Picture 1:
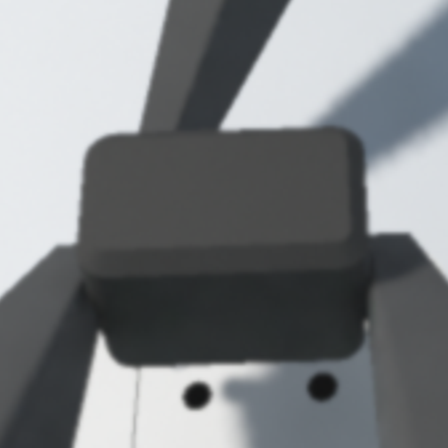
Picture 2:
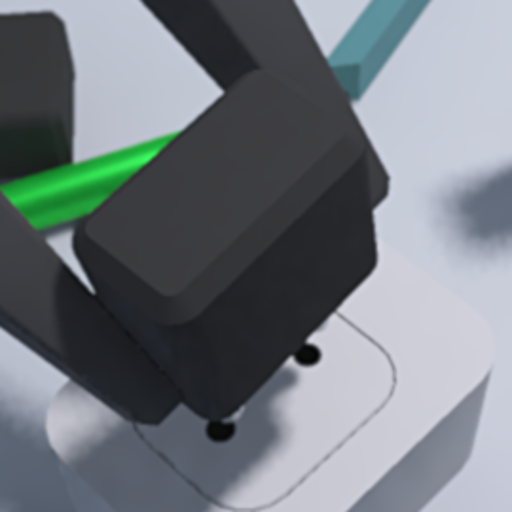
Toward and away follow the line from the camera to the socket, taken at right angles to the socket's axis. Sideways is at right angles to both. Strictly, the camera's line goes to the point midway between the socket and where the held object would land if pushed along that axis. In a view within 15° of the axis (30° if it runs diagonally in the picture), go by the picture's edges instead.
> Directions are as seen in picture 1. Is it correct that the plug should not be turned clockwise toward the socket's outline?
No

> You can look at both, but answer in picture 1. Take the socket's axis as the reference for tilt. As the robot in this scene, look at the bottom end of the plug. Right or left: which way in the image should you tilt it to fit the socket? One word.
right

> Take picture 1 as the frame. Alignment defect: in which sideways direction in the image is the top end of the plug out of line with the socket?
Right

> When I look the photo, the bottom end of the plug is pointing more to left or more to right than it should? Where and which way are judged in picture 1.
left

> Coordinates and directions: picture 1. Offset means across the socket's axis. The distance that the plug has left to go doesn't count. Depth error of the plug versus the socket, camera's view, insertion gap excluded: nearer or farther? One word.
farther

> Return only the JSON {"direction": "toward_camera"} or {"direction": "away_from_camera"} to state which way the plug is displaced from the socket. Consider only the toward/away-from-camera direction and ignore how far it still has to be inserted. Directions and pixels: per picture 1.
{"direction": "away_from_camera"}

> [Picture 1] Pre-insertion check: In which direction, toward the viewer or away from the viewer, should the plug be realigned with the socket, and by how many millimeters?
Toward the viewer, 1.8 mm
